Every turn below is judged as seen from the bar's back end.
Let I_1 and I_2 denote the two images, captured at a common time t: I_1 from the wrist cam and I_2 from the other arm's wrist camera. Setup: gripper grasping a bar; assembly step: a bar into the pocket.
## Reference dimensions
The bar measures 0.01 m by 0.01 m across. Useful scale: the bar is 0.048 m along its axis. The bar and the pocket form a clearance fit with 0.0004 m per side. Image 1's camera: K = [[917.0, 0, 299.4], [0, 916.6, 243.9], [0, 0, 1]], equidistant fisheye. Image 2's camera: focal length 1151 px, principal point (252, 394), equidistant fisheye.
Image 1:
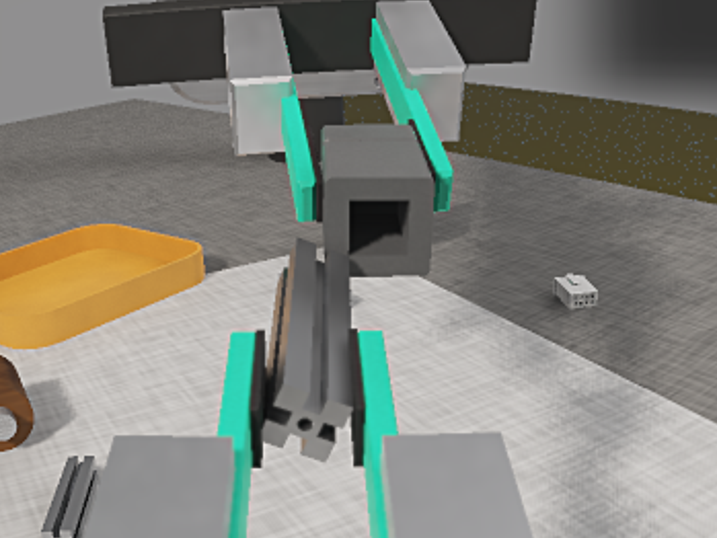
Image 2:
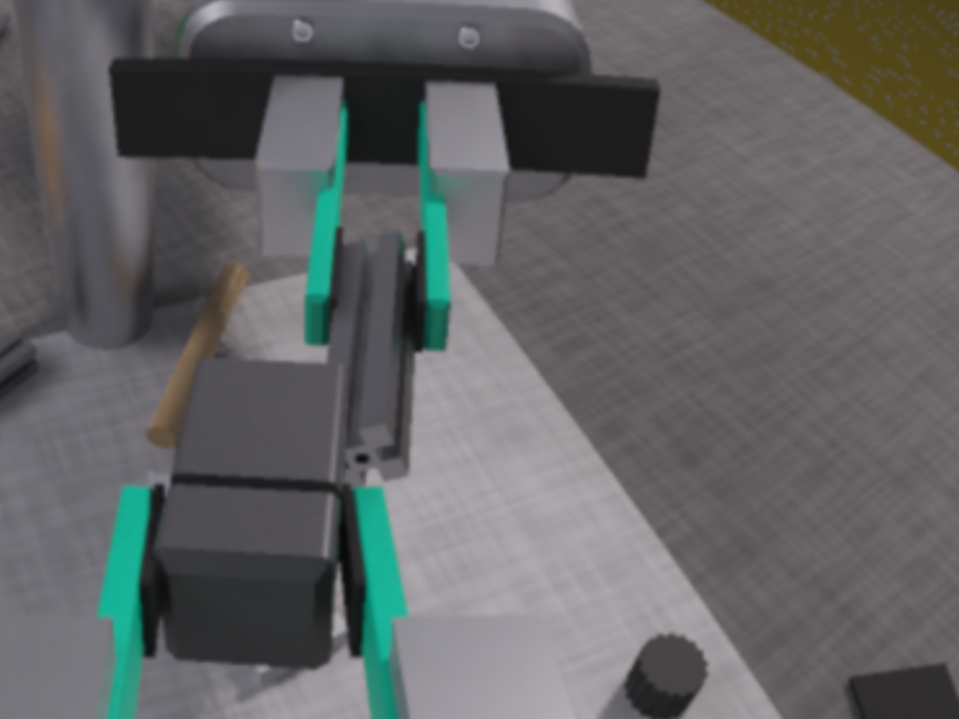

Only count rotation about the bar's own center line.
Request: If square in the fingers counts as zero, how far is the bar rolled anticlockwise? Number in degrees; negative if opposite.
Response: -22
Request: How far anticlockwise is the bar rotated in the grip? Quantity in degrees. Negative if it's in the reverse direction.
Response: -22
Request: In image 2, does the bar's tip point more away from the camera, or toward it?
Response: Toward
